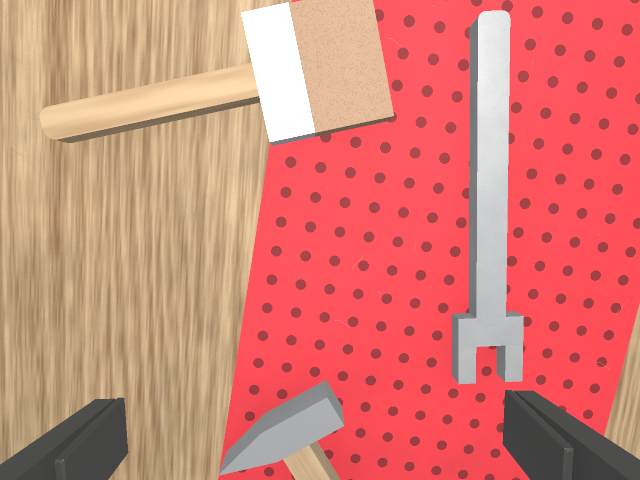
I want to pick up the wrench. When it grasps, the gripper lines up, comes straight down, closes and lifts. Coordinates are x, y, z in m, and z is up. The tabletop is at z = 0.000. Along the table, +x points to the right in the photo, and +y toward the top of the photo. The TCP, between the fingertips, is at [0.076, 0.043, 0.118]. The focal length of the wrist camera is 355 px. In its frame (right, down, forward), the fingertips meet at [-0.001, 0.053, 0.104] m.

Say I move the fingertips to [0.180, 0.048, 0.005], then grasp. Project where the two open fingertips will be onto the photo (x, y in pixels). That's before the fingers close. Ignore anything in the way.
[395, 300] and [574, 297]

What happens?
It's held firmly, and lifts cleanly.

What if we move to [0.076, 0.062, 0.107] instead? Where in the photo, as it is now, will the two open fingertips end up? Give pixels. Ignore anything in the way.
[142, 348] and [487, 342]

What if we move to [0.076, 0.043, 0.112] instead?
[137, 412] and [492, 405]
